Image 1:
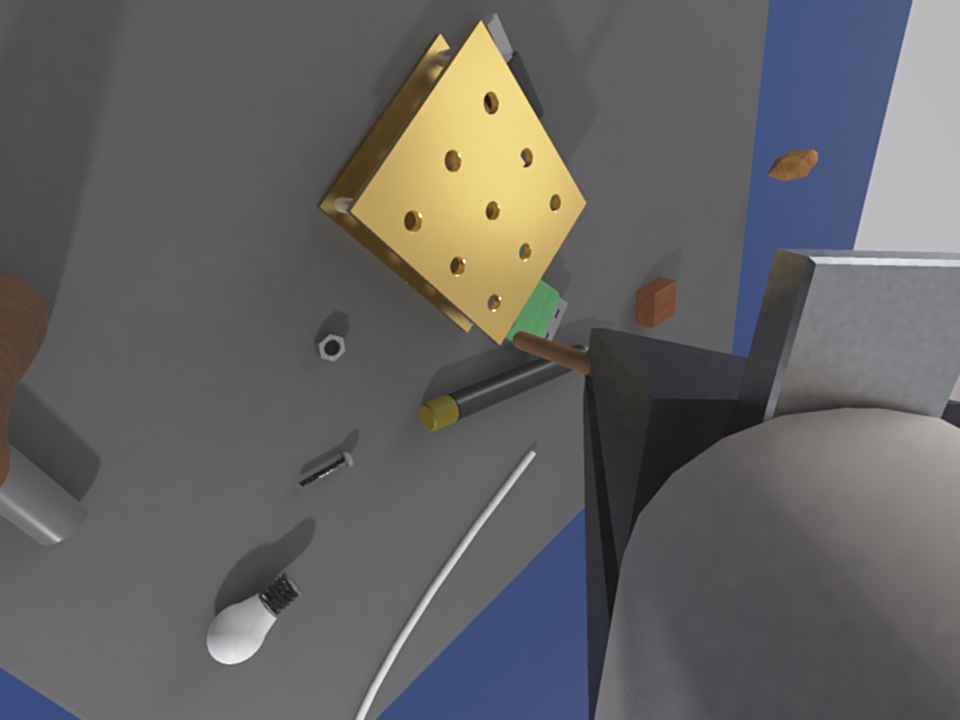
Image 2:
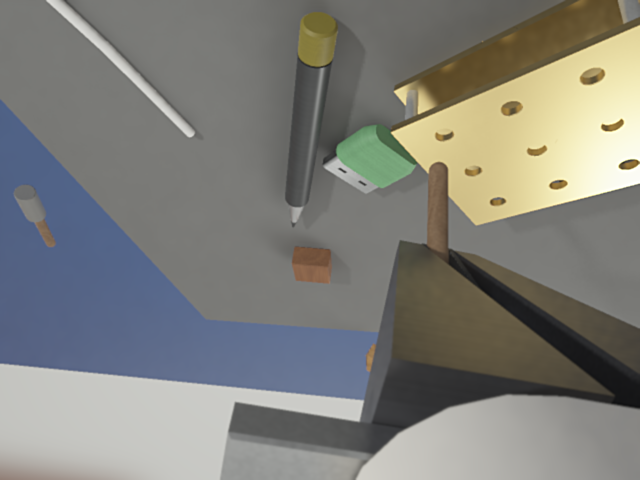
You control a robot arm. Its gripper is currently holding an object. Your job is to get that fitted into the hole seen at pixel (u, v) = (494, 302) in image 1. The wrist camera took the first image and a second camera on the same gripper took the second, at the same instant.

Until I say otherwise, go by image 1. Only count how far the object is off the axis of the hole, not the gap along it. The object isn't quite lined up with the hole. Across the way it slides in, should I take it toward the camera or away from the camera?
away
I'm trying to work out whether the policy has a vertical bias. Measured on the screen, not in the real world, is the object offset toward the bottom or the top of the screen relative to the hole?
Bottom
